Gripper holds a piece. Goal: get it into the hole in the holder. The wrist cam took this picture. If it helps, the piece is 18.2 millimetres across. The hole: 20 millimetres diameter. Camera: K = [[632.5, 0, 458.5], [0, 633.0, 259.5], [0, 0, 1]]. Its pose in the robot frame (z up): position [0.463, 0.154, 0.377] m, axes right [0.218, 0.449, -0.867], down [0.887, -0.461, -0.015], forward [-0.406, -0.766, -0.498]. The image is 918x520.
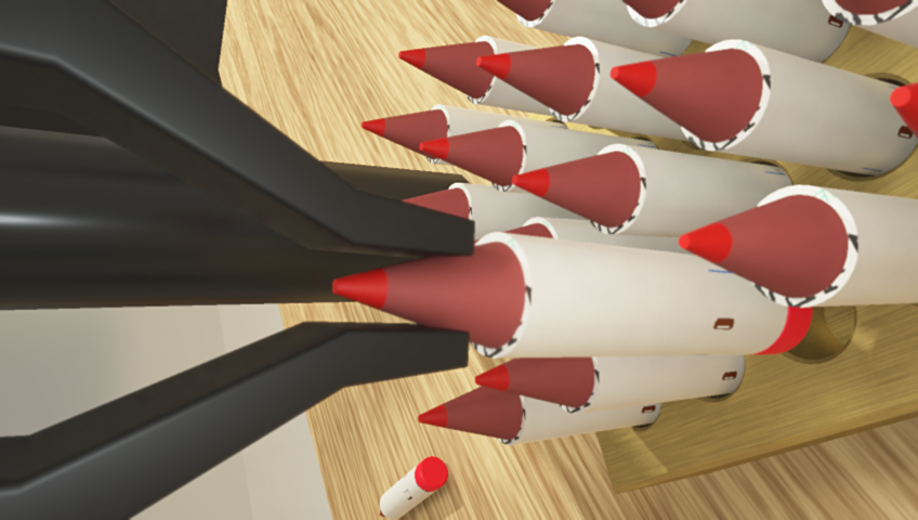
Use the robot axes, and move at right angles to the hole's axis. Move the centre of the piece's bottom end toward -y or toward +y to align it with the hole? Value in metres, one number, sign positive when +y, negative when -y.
-0.0033
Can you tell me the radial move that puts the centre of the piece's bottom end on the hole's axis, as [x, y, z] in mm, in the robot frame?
[0.2, -3.3, 0.0]
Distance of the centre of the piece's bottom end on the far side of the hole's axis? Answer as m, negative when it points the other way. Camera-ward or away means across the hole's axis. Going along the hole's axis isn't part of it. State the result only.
-0.0030
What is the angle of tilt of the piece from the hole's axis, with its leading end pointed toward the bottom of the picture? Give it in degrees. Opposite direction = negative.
3
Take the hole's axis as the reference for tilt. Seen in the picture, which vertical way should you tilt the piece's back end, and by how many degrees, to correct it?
Down, 3°
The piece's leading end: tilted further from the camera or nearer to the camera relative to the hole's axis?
Further
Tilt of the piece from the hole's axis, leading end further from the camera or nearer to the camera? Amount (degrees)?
Further, 2 degrees
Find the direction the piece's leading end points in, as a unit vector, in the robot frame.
[0.03, -0.06, -1.00]
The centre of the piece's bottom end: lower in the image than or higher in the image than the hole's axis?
Higher
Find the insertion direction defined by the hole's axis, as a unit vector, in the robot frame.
[0.00, 0.00, -1.00]
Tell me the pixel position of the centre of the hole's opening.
[805, 314]
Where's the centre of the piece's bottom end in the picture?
[770, 309]
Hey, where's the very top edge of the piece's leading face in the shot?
[767, 269]
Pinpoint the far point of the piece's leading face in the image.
[734, 310]
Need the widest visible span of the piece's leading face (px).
80 px
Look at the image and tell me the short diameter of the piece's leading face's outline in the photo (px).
75 px
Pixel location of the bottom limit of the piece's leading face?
[772, 349]
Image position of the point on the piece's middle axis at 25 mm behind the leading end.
[690, 304]
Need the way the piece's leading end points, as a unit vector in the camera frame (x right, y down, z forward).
[0.85, 0.07, 0.53]
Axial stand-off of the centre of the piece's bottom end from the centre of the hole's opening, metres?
0.0166 m
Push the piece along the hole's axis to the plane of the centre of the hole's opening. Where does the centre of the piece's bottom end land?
[817, 307]
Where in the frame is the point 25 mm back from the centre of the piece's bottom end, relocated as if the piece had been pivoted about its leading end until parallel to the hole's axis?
[685, 312]
